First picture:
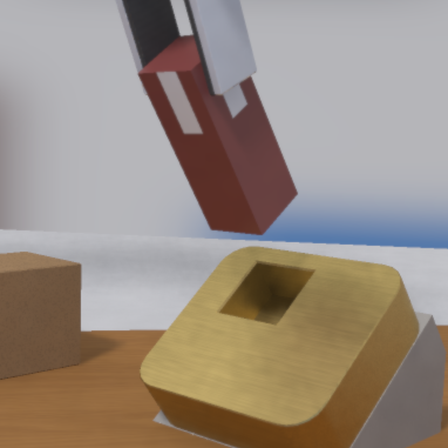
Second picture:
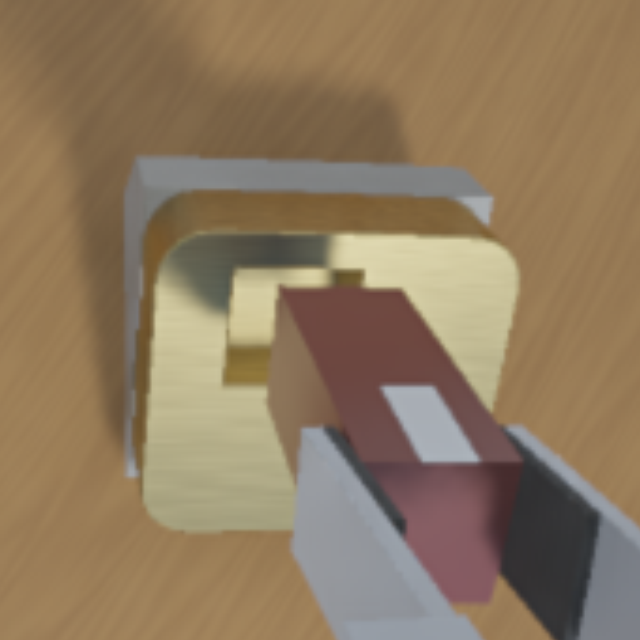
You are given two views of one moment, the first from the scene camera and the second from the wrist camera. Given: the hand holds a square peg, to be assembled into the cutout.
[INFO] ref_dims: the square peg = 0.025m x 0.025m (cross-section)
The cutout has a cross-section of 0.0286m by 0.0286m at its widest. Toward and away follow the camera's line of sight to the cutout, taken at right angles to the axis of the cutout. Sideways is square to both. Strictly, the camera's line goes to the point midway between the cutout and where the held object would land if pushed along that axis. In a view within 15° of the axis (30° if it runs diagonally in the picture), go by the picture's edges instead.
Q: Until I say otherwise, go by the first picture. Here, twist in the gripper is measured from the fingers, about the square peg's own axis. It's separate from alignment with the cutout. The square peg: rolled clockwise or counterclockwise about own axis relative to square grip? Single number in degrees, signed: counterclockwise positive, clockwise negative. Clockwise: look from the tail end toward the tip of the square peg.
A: 0
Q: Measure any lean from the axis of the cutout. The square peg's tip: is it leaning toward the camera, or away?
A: toward
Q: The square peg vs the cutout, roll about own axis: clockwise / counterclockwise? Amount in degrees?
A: 0 deg
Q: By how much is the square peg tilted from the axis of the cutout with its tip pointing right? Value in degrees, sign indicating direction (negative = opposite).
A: -2
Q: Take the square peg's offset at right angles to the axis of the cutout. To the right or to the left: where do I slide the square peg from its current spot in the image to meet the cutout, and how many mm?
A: To the left, 9.4 mm
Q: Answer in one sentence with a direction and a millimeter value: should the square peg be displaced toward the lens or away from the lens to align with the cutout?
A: It should be displaced 7.3 mm toward the lens.
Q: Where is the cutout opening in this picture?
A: [265, 291]
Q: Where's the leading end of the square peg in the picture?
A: [254, 212]
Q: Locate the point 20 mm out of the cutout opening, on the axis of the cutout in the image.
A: [246, 253]
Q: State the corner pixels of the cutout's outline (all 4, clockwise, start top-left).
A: [256, 261], [313, 270], [276, 323], [218, 311]
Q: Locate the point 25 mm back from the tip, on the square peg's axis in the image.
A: [230, 157]
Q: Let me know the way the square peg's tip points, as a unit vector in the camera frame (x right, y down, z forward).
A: [0.39, 0.77, 0.51]
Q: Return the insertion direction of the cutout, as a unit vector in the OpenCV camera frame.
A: [0.41, 0.73, 0.55]
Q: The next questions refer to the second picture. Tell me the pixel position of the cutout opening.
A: [292, 329]
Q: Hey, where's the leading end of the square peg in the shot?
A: [333, 346]
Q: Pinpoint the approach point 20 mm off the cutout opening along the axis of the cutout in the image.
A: [312, 373]
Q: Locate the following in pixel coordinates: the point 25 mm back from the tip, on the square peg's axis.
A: [363, 404]
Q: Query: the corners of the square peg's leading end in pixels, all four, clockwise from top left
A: [277, 284], [402, 287], [386, 404], [265, 403]
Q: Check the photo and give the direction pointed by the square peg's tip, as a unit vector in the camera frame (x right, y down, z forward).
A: [0.02, -0.42, 0.90]
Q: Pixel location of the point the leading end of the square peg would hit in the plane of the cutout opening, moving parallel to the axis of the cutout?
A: [301, 280]
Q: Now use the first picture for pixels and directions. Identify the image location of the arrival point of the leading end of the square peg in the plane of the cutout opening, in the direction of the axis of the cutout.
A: [282, 270]
